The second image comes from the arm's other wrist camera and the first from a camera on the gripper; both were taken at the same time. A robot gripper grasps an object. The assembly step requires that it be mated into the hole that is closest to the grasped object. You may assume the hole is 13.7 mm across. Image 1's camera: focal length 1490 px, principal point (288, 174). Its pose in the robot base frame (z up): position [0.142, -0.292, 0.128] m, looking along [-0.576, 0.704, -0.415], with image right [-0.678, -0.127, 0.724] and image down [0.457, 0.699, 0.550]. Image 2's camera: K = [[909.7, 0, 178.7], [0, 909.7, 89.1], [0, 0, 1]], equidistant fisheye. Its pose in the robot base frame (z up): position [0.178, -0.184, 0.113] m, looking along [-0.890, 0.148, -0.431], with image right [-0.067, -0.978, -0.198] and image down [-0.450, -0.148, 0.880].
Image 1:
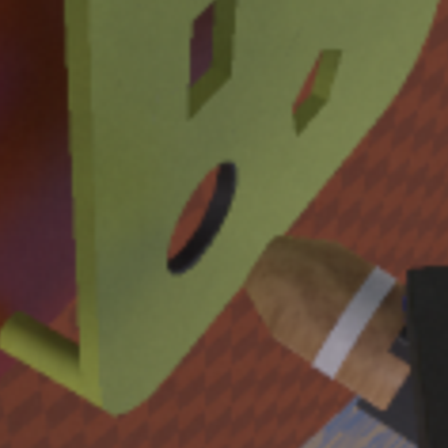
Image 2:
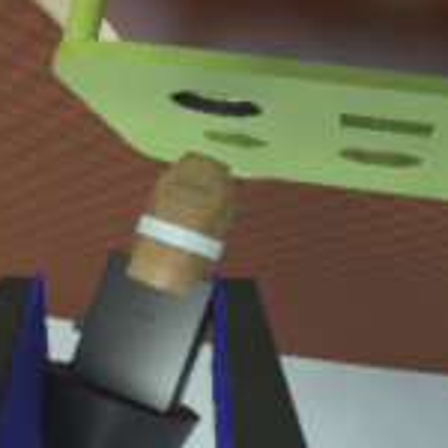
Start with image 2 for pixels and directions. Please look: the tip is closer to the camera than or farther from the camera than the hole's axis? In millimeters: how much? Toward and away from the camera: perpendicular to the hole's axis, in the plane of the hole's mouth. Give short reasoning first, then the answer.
Image 2: tip at (208, 159), hole at (215, 104)
Image 1: tip at (260, 260), hole at (203, 218)
Let g be the gap along the axis, d the offset away from image 2's camera, and s the offset to the right in image 2
s ≈ 0.3 mm
In image 2 it looks 8.1 mm out along the axis: 0.97 g + 0.23 d = 8.1
In image 1 it looks 1.1 mm across the axis (down is positive): -0.7 d - 0.72 s = 1.1
Solving: g = 8.8 mm, d = -1.9 mm
Answer: closer, 1.9 mm
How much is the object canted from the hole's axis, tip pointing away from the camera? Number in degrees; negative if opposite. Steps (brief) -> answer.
If it were straight, the object would be seen about 80° from end-on
It's seen about 83° from end-on
Its back end leans 83 - 80 = 3° farther from the camera, so its tip points closer to the camera
Answer: -3
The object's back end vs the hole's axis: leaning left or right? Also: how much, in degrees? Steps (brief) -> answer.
Tip at (208, 159)
30 mm back along its center line: (138, 350)
If it were straight, that would be at (174, 360)
The difference has a component of 37.6 px left
At about 6.9 px/mm, that's 37.6 / 6.9 = 5.4 mm
Its back end leans asin(5.4 / 30) = 10° that way, so its tip points right
Answer: left, 10°
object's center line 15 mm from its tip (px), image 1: (376, 336)
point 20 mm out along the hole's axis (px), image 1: (357, 299)
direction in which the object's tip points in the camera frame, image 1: [-0.83, -0.54, 0.14]
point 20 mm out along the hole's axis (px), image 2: (194, 234)
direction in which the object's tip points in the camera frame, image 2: [0.34, -0.92, 0.17]
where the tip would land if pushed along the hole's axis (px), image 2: (217, 102)
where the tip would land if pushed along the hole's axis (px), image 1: (194, 225)
